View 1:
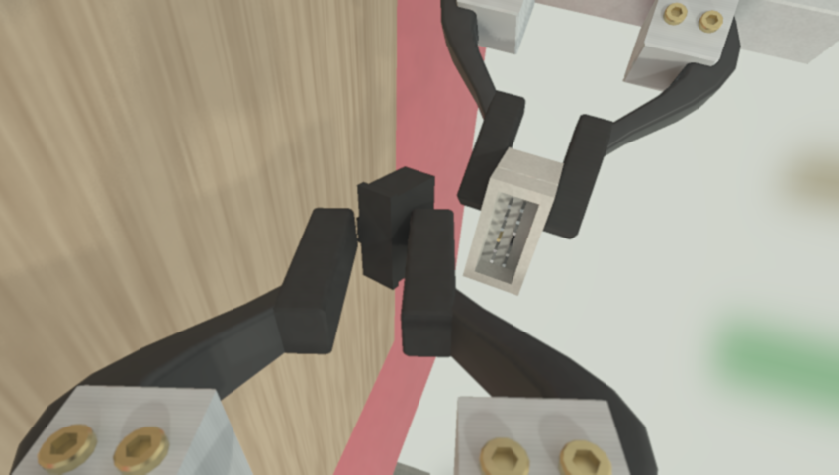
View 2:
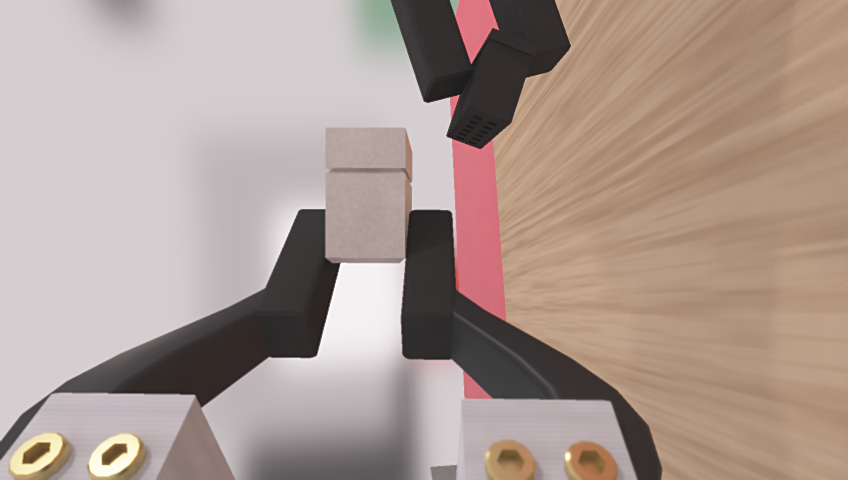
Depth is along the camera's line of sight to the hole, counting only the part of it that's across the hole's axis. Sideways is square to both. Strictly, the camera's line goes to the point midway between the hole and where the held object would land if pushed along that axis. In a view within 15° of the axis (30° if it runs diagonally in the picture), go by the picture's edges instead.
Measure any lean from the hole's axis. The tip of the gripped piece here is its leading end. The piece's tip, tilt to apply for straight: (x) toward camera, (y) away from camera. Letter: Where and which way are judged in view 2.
y

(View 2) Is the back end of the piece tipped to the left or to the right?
right

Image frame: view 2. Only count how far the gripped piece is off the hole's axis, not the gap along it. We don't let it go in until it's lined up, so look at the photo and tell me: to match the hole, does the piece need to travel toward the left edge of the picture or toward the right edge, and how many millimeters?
Toward the left edge, 20 mm

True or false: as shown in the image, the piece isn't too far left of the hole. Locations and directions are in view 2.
True

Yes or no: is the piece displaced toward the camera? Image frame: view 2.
Yes

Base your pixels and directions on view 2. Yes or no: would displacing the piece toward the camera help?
No
